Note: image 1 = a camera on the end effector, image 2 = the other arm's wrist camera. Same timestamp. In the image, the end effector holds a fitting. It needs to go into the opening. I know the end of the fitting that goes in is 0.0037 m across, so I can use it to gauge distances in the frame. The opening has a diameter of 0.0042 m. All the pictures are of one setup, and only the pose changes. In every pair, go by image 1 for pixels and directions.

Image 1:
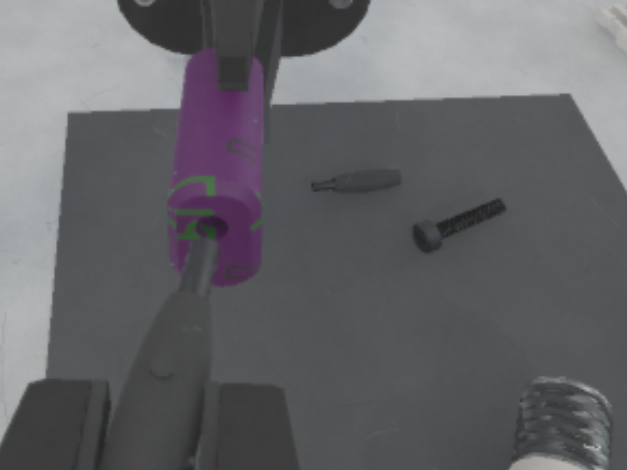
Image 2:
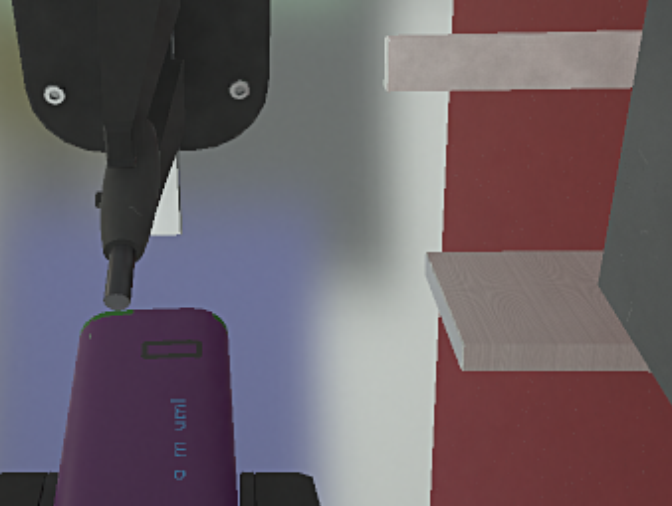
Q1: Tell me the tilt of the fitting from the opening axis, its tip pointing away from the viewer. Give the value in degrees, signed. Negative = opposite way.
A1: -3
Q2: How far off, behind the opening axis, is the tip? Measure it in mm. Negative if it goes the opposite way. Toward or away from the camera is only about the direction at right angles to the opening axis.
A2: -3
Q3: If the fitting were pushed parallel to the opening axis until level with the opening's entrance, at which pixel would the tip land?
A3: (208,212)

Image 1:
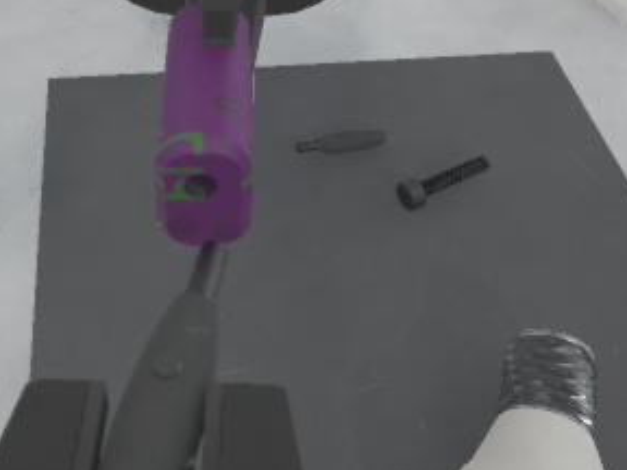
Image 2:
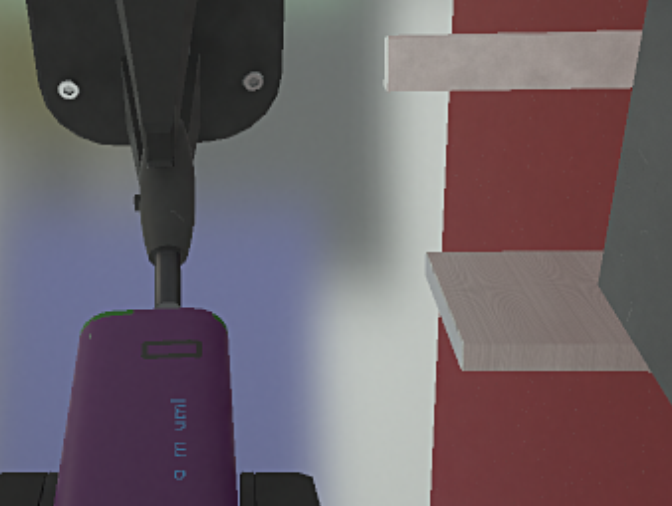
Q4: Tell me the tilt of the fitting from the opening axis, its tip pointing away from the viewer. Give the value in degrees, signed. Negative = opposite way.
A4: 0
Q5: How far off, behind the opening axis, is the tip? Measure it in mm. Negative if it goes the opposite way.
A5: 4
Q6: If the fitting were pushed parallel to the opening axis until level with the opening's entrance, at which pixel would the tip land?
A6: (216,210)

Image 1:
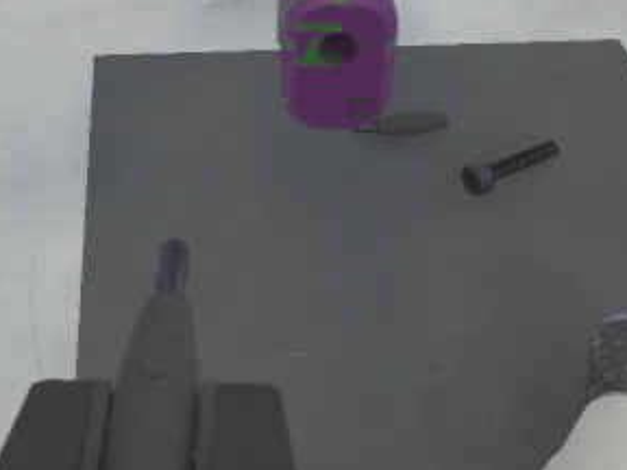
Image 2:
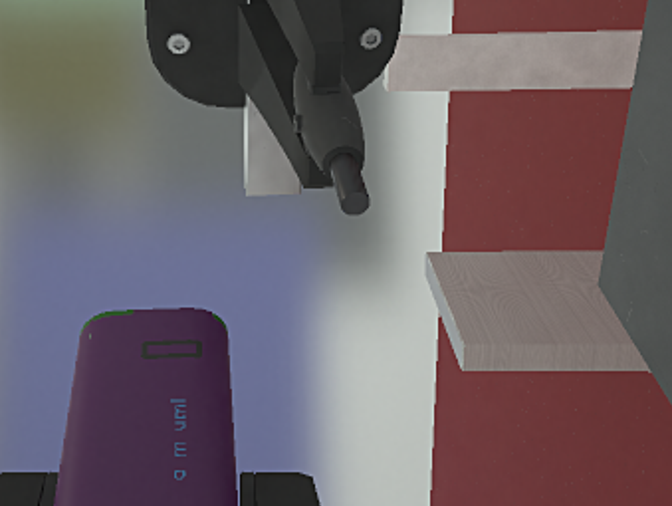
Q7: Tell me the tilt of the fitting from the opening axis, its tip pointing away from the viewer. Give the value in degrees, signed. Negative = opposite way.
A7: 1
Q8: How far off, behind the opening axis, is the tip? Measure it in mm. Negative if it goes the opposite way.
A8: 28
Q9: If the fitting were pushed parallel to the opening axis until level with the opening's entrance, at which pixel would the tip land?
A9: (176,233)
